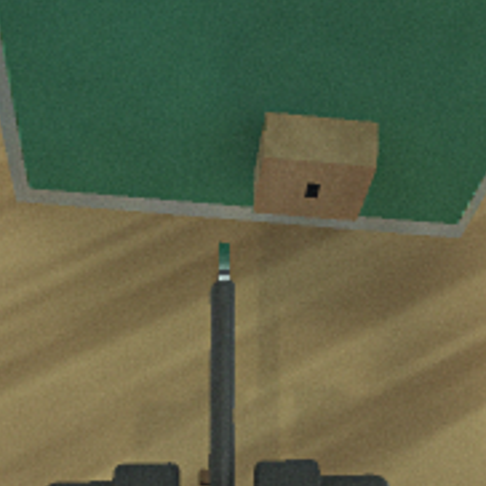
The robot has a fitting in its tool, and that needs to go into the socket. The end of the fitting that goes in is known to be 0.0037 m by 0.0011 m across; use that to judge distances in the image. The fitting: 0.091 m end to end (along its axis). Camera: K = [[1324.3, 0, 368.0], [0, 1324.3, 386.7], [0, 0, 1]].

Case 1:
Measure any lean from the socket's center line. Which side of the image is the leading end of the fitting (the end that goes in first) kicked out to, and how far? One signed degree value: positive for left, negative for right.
3°

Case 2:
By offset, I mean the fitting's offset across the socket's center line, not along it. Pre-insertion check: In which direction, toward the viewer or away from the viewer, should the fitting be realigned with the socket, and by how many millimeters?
Away from the viewer, 15.1 mm

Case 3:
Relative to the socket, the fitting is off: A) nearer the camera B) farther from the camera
A

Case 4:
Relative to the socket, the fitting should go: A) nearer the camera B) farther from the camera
B

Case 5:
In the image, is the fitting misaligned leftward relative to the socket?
Yes

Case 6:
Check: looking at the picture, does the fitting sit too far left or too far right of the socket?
Too far left
